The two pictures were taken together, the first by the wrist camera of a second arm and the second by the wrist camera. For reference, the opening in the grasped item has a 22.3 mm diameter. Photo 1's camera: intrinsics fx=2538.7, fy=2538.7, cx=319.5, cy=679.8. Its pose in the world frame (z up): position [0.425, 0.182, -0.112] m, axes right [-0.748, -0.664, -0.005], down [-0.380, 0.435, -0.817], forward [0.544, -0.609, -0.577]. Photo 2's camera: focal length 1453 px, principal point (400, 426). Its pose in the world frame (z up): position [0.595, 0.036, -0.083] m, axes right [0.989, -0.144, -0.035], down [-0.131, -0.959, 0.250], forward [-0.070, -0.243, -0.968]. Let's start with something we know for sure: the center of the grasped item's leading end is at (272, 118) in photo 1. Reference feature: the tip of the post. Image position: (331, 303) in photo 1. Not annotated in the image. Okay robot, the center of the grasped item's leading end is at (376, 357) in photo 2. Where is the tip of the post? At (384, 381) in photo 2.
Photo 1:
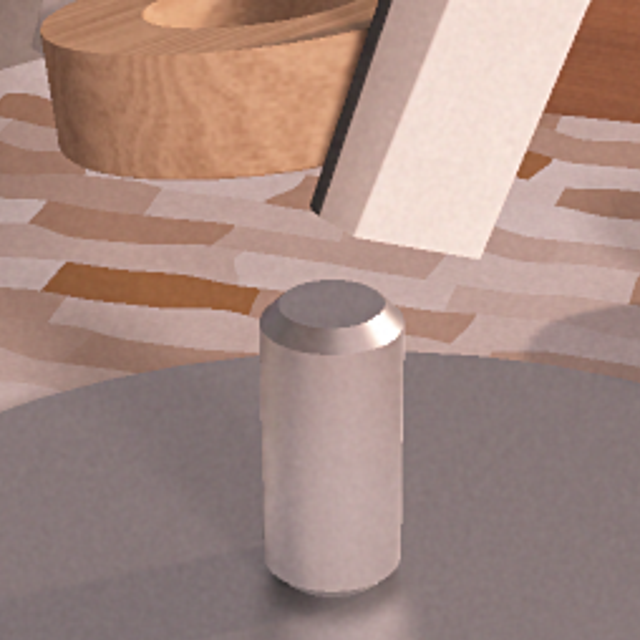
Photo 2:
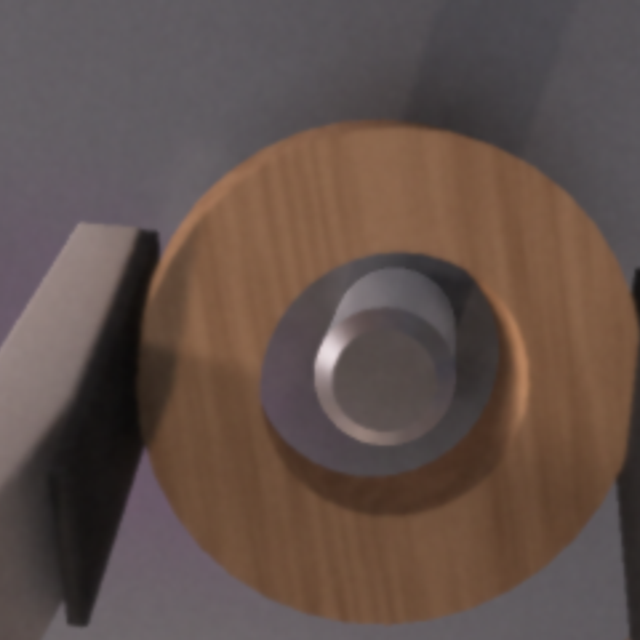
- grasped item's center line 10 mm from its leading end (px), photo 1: (259, 15)
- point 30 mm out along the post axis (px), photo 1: (330, 25)
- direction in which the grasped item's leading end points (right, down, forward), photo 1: [0.12, 0.89, 0.44]
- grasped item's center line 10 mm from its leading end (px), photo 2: (393, 383)
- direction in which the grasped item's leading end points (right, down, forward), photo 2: [-0.15, -0.26, 0.95]
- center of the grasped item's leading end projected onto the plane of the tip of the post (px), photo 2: (387, 313)
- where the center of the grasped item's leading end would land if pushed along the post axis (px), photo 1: (275, 323)

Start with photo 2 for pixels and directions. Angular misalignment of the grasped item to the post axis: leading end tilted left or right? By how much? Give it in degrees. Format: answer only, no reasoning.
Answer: left, 11°

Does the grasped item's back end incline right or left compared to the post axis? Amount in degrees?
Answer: right, 11°

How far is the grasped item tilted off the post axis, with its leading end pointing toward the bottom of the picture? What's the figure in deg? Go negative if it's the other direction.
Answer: -1

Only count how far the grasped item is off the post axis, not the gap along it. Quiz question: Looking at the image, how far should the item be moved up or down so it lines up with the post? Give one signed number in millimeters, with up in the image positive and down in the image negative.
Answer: -7.2 mm

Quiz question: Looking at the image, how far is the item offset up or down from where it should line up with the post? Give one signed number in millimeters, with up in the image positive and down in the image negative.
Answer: +7.2 mm

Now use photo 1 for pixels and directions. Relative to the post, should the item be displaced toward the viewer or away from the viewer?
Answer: Away from the viewer

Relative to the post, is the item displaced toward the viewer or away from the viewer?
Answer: Toward the viewer

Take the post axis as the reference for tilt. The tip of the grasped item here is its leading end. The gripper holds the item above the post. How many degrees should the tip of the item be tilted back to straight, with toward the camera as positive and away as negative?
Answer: -9°

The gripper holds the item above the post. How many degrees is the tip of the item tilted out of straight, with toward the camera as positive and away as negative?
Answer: +9°

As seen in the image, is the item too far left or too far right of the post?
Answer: Too far left

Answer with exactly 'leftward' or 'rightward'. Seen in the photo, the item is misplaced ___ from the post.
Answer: leftward
